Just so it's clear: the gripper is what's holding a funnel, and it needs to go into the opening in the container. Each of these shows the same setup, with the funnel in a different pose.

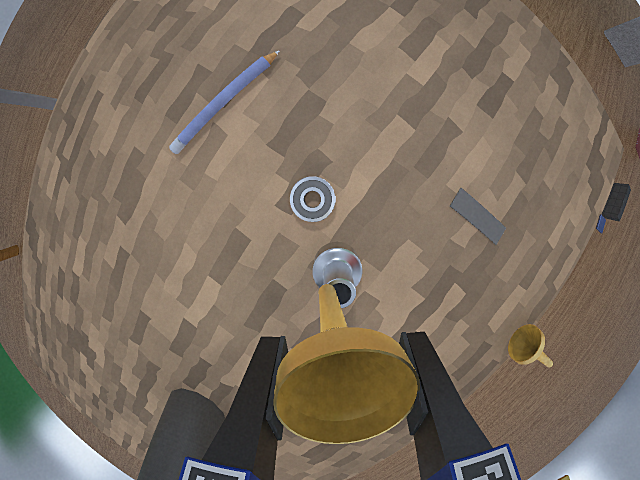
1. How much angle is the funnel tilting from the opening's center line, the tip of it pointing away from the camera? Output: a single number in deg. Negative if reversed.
0
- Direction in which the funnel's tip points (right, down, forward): [-0.08, -0.21, 0.98]

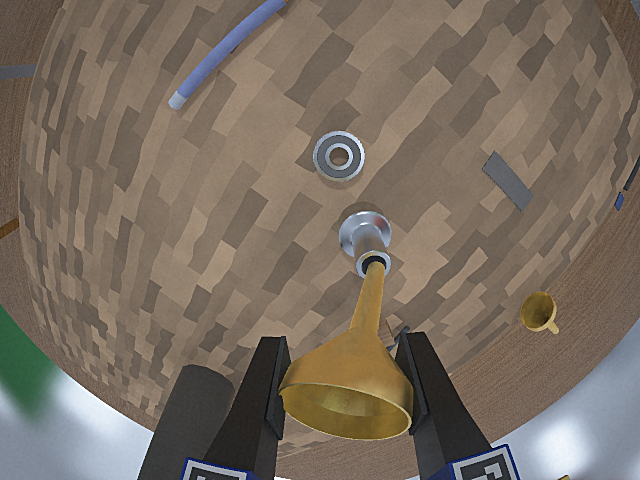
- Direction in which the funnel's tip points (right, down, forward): [0.26, -0.46, 0.85]

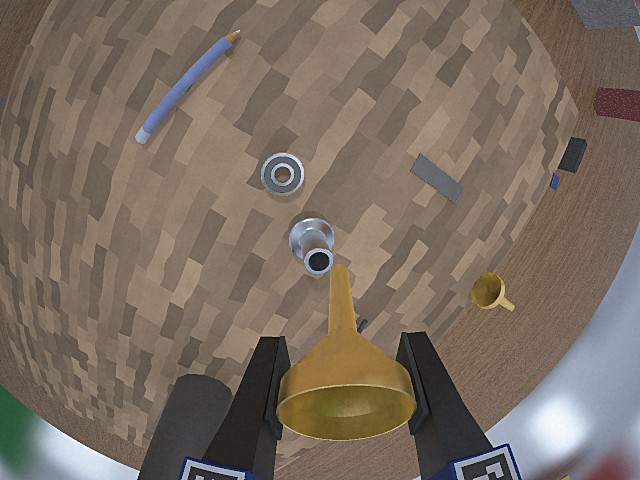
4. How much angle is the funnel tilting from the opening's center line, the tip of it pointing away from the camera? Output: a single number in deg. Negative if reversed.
-1
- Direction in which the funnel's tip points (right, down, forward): [0.01, -0.44, 0.90]

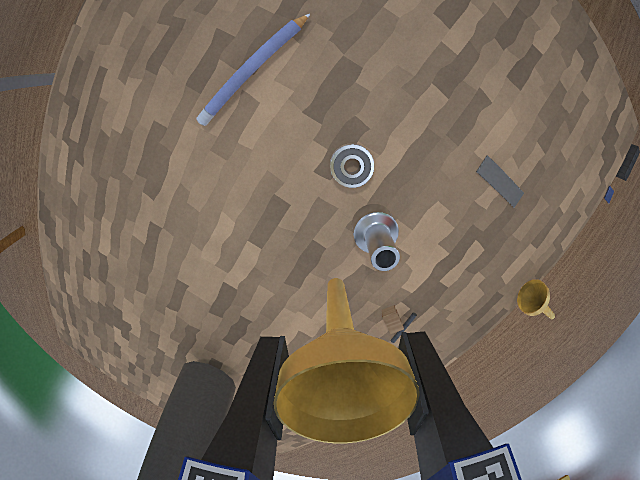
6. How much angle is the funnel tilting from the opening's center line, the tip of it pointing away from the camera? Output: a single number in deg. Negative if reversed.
10
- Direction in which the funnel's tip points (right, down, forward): [-0.01, -0.28, 0.96]

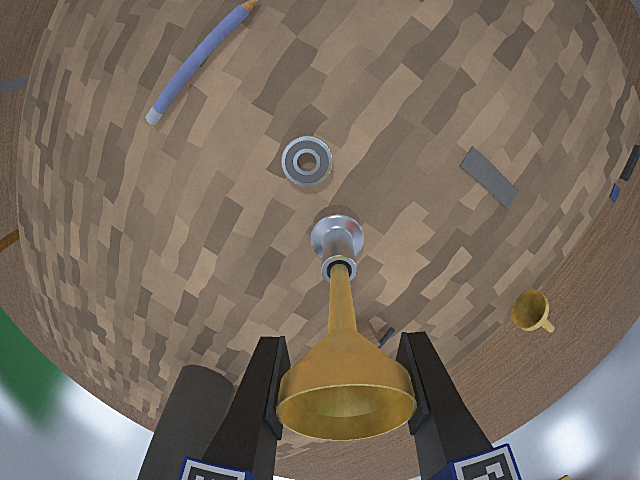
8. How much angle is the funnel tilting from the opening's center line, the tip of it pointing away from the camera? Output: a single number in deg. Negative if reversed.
0
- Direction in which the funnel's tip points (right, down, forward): [0.01, -0.44, 0.90]
